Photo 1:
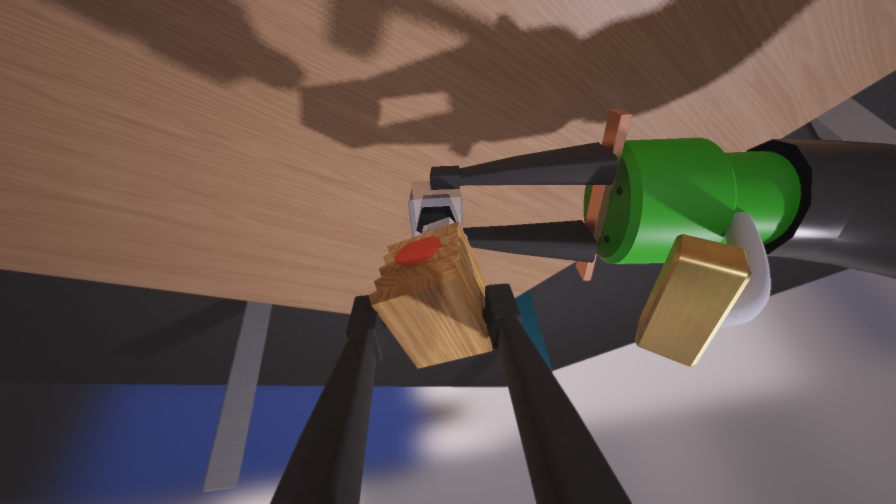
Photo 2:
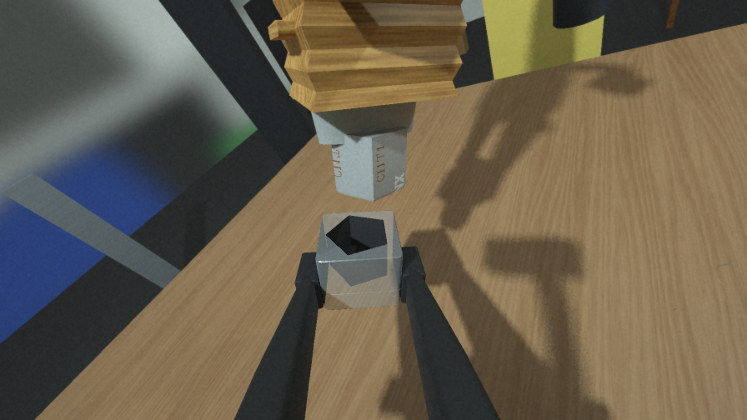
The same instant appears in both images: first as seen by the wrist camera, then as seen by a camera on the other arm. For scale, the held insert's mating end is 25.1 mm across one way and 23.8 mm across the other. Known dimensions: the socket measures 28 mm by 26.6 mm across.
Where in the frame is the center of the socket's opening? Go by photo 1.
(436, 223)
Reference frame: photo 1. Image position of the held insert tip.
(444, 236)
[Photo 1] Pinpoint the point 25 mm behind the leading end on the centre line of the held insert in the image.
(441, 261)
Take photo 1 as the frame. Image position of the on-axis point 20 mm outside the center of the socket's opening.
(436, 239)
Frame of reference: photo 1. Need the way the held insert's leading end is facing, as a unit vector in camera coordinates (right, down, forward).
[0.04, -0.56, 0.83]
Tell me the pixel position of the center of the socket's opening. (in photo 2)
(358, 232)
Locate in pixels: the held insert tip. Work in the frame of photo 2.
(370, 185)
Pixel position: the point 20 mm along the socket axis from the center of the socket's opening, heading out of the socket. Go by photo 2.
(356, 194)
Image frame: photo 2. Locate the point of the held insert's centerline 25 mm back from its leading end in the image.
(367, 117)
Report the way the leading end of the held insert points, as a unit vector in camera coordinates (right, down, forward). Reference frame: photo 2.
[0.03, 0.86, 0.51]
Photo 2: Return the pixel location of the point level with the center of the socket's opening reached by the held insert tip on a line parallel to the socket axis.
(371, 238)
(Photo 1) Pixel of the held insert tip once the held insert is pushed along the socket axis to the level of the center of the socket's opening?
(443, 215)
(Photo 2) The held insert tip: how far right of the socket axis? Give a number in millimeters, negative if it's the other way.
+5.7
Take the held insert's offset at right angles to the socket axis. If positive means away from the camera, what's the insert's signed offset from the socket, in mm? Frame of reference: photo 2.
-4.6 mm
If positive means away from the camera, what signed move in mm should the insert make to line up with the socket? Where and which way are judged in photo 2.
+4.6 mm
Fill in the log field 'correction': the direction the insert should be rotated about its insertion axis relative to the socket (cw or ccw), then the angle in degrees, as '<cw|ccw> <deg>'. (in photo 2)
cw 20.3
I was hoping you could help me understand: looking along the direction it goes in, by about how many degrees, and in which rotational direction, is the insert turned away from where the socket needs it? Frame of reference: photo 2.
20.3° counterclockwise
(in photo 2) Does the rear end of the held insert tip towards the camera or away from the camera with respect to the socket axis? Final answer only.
away
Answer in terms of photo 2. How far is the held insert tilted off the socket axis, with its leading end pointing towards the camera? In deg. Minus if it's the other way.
+3.7
